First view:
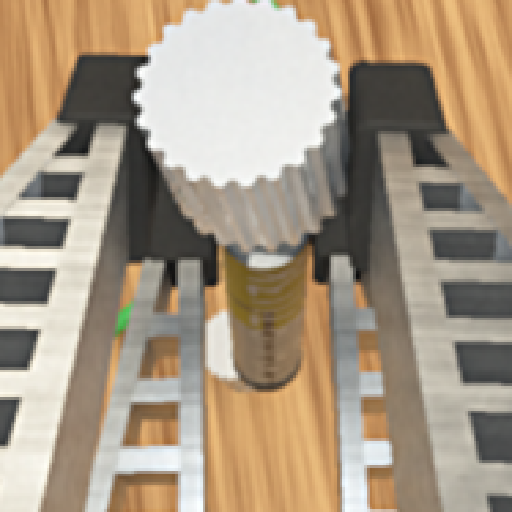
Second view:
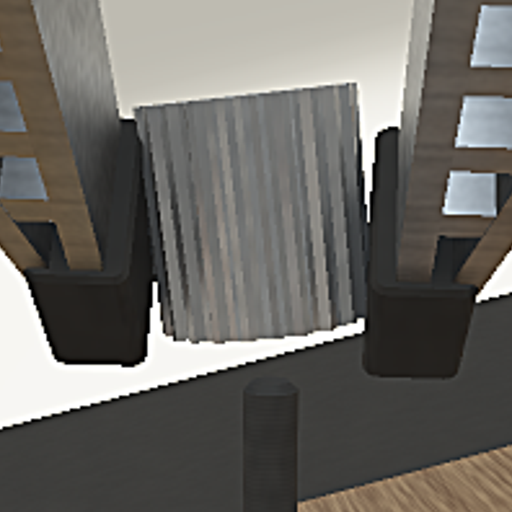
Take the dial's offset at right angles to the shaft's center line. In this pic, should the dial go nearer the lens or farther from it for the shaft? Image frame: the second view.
Farther
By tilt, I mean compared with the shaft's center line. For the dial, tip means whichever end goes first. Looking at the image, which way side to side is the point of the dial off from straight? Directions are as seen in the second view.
Right
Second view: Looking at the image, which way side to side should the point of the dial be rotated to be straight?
Left
